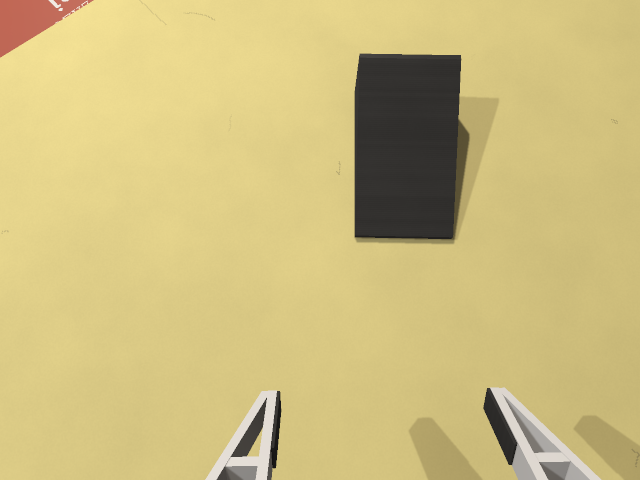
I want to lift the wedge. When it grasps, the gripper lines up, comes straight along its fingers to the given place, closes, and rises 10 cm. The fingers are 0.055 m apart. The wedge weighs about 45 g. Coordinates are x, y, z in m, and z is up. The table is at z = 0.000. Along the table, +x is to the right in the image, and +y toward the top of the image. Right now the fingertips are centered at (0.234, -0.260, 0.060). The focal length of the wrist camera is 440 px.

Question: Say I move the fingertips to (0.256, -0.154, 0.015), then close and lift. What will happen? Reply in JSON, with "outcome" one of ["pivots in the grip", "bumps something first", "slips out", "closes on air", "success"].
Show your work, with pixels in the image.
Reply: Open fingertips: (346, 132) and (473, 130)
Their height above the table: 0.015 m
Way in: clear.
The fingers overlap it by 0.006 m from their tips.
Width at the pads: 0.041 m
Once gripped, the pads press on it head-on.
Weight: about 45 g
Center of mass: (403, 133)
The pads can hold that.
Answer: {"outcome": "success"}
